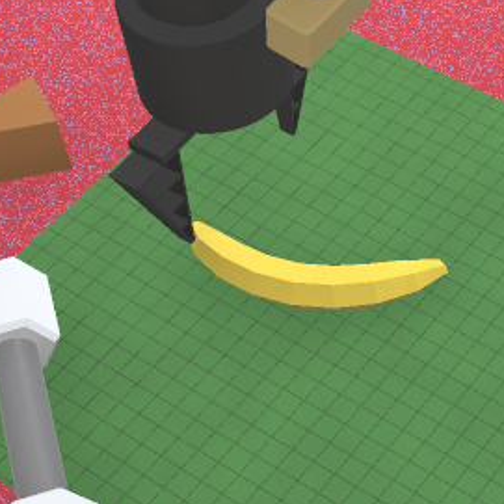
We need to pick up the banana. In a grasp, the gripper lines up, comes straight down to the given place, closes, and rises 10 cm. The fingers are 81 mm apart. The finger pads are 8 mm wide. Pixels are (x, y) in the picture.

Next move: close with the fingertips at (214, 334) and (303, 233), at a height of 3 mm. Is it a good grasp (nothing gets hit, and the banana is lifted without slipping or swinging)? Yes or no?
Yes
